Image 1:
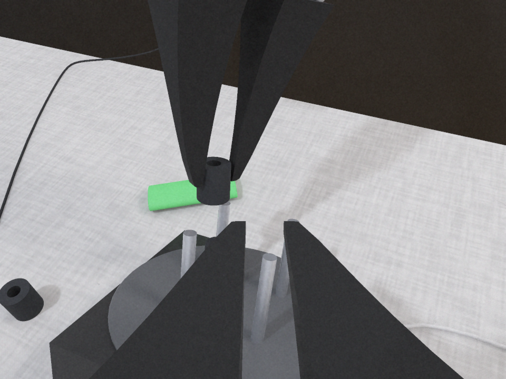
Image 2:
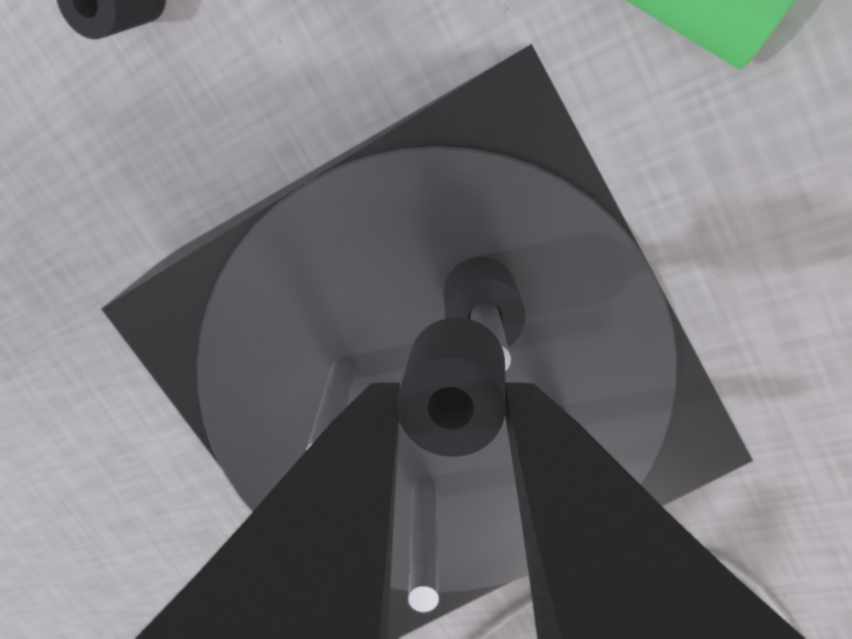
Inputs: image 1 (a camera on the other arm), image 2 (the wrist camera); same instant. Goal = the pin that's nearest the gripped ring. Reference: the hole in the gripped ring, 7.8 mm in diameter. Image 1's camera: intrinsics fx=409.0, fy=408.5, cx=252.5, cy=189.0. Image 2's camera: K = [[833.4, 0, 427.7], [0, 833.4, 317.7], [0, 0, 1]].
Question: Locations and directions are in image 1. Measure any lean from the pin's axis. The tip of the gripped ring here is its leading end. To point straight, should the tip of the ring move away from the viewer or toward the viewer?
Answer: toward

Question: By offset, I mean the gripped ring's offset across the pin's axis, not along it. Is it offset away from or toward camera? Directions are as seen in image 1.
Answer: Toward
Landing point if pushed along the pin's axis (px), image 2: (456, 354)
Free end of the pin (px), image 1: (224, 203)
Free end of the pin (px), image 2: (494, 360)

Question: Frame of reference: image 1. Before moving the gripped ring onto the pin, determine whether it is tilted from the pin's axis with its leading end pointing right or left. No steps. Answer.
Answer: Right

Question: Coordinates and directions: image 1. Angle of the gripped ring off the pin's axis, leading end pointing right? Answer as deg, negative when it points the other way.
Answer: 3.4
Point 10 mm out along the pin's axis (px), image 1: (226, 186)

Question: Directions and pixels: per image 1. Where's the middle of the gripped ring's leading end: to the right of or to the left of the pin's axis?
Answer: Left

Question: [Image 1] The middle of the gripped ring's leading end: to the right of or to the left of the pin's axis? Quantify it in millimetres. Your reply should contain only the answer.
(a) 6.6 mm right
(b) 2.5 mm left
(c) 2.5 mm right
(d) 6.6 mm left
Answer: d
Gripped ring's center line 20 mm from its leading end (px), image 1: (213, 164)
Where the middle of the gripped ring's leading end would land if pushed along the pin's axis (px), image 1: (212, 204)
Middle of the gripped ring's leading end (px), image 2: (457, 362)
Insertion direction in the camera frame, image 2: [0.00, -0.31, 0.95]
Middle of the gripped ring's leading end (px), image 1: (213, 197)
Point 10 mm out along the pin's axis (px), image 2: (498, 379)
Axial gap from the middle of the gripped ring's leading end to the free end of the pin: 4.1 mm

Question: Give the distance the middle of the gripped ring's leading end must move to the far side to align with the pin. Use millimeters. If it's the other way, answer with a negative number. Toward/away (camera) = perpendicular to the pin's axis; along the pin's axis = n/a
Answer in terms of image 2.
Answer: 2.3

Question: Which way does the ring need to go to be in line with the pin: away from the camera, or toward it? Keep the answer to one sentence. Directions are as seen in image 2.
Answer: It needs to go away from the camera.

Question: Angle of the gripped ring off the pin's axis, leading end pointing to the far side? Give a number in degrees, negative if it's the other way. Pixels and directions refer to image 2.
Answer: -0.1
